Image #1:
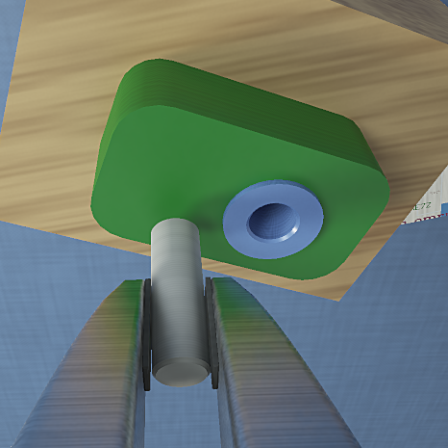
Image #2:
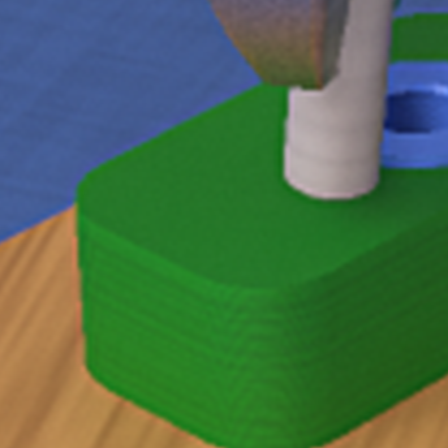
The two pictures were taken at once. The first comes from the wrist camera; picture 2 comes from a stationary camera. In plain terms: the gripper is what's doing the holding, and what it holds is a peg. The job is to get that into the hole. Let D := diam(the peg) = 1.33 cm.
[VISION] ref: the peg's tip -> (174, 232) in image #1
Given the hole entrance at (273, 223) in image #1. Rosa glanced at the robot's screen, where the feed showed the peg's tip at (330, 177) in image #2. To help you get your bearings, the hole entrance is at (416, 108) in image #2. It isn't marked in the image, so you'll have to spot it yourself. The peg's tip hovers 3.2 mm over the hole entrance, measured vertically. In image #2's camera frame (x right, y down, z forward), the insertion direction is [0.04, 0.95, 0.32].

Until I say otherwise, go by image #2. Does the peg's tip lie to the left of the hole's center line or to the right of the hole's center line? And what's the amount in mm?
Left, 12.5 mm
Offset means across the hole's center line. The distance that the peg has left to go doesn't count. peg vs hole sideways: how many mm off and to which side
12.5 mm, left
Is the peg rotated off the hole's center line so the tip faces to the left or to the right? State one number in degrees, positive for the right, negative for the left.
-7
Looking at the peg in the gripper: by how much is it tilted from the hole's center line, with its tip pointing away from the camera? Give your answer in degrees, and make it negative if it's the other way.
2
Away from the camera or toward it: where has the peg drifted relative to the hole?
Toward it
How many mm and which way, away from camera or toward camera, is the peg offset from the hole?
24.8 mm toward the camera.
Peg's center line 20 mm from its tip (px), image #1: (177, 293)
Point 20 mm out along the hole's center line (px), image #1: (285, 276)
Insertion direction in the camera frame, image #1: [-0.02, -0.61, 0.79]
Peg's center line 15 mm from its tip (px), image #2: (338, 83)
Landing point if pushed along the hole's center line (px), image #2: (331, 198)
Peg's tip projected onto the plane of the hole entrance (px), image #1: (174, 224)
